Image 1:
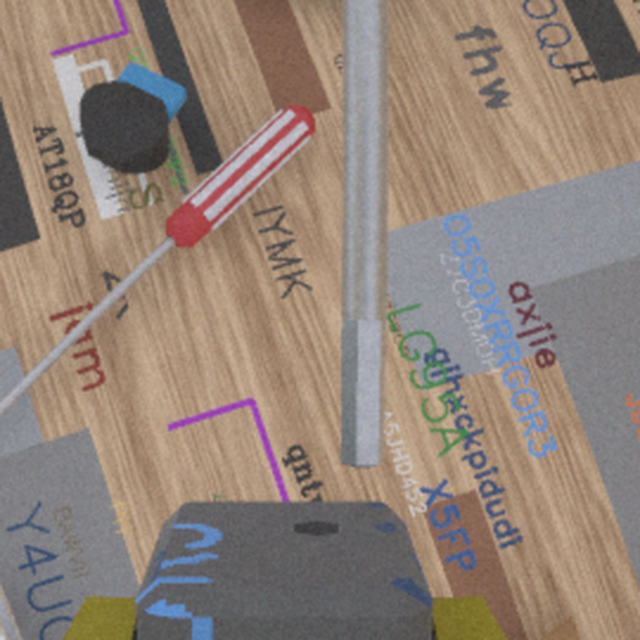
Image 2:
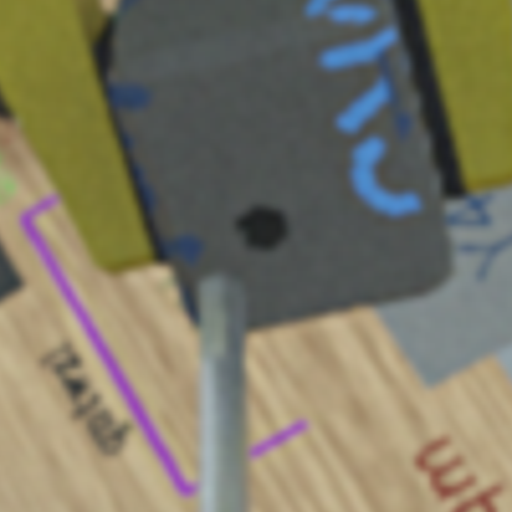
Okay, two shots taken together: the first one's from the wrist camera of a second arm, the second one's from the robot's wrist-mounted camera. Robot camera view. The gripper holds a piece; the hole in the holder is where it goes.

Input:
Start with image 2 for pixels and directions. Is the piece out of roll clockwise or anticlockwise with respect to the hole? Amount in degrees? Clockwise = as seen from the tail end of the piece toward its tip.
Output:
Can't tell exactly from this view: somewhere between 35° clockwise and 6° clockwise. A closer look or another angle would help.
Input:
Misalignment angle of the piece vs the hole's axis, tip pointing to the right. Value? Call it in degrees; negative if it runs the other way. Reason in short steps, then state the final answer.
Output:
Tip at [221, 291]
20 mm back along its center line: [223, 472]
If it were straight, that would be at [223, 472]
The difference has a component of 0.0 px to the left
At about 18.1 px/mm, that's 0.0 / 18.1 = 0.0 mm
Its tail end leans asin(0.0 / 20) = 0° that way
Answer: 0
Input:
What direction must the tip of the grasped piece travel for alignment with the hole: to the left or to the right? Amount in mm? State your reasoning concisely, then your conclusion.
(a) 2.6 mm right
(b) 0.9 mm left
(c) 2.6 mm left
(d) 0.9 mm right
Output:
Tip at [221, 291], hole at [262, 228]
Gap along the axis ≈ 4.1 mm
Pushed straight in, it lands at [221, 259]
Its miss has a component of 42.3 px to the left
Scale that way ≈ 16.01 px/mm
Offset = 42.3 / 16.01 = 2.6 mm
Answer: a
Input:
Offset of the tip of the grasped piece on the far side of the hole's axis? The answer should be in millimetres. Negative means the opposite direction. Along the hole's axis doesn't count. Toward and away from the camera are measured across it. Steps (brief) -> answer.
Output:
Image 2: tip at [221, 291], hole at [262, 228]
Image 1: tip at [362, 463], hole at [317, 528]
Let g be the gap along the axis, d the offset away from image 2's camera, and s the offset to the right in image 2
s ≈ -2.6 mm
In image 2 it looks 3.9 mm out along the axis: 0.49 g + 0.87 d + 0.02 s = 3.9
In image 1 it looks 4.4 mm out along the axis: 0.96 g + 0.28 d + 0.06 s = 4.4
Solving: g = 4.1 mm, d = 2.2 mm
Answer: 2.2
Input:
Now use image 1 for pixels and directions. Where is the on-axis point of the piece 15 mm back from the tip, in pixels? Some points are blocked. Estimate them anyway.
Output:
[364, 243]
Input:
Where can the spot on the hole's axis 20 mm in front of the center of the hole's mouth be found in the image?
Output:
[318, 230]
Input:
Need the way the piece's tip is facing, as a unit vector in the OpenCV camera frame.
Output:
[0.00, 0.98, 0.20]
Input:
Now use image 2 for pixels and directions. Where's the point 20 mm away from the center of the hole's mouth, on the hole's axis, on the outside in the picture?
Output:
[269, 399]
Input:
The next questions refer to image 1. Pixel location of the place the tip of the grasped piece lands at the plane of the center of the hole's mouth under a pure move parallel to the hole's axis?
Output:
[361, 521]
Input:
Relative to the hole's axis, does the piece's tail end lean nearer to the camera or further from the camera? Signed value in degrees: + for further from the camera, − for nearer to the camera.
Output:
0
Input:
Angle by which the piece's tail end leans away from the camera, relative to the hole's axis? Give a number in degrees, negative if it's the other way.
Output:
0
